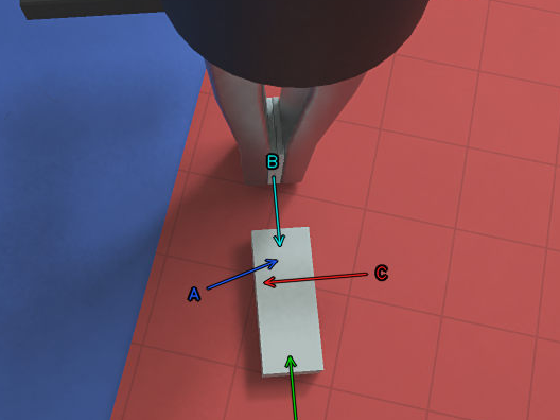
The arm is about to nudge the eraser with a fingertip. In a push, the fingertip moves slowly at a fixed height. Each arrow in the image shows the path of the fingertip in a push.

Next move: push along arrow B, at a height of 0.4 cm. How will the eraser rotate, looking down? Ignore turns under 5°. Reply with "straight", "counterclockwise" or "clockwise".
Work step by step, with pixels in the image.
The push goes from (273, 176) to (279, 245).
In the image, it goes mostly down.
The center of mass is at (285, 301).
The push's line passes through the center of mass.
Pushing down, through the center of mass, slides it with almost no turn.
Answer: straight
